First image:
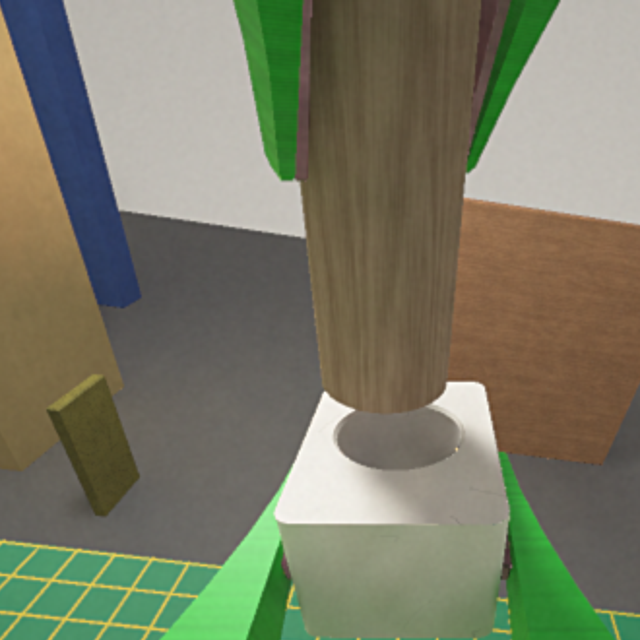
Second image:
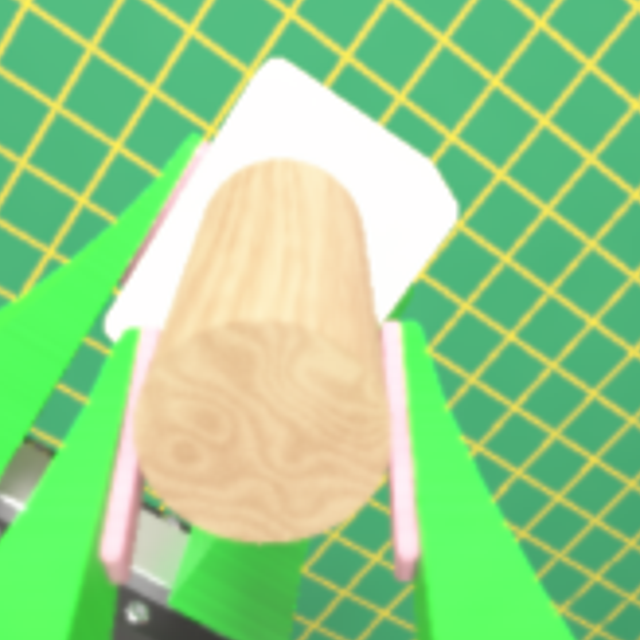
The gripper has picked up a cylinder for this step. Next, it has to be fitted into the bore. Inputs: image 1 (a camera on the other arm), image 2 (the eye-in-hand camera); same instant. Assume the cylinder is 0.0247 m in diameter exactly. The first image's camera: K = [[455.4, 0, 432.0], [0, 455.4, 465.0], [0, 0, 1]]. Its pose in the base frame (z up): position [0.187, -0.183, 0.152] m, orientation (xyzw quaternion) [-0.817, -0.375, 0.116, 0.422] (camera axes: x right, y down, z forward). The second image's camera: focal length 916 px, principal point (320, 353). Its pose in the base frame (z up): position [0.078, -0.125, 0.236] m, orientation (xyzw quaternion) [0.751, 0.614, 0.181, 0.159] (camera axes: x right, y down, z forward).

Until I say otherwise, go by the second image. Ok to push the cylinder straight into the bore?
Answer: Not yet. Swing the cylinder's rear end 5 degrees closer to the camera, pivoting on its tip. Shift the cylinder 5.5 mm farther from the camera. Then slide it straight in.
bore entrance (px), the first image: (399, 431)
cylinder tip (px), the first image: (385, 378)
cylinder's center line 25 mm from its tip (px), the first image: (384, 244)
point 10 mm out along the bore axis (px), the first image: (397, 386)
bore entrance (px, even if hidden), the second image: (283, 258)
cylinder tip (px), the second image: (282, 239)
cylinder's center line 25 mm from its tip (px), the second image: (275, 309)
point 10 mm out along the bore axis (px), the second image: (280, 277)
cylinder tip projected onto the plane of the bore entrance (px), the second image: (285, 224)
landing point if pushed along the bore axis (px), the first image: (387, 419)
